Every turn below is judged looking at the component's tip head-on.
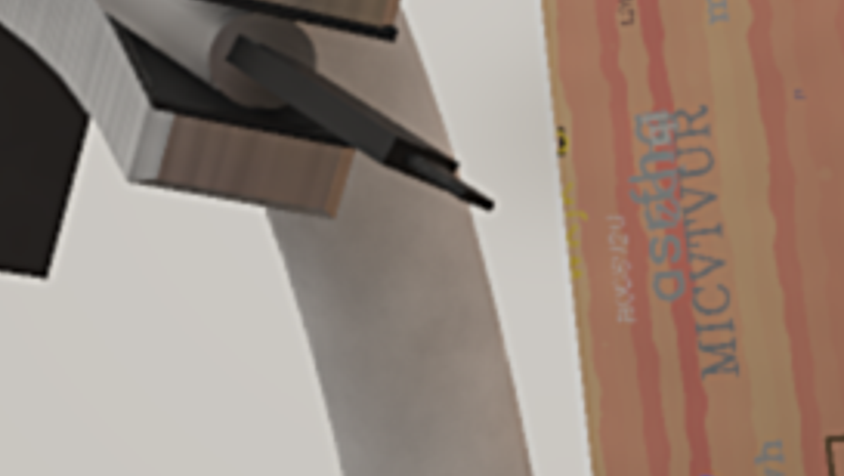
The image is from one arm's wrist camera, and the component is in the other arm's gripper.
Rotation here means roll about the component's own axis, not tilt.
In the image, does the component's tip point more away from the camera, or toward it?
Toward
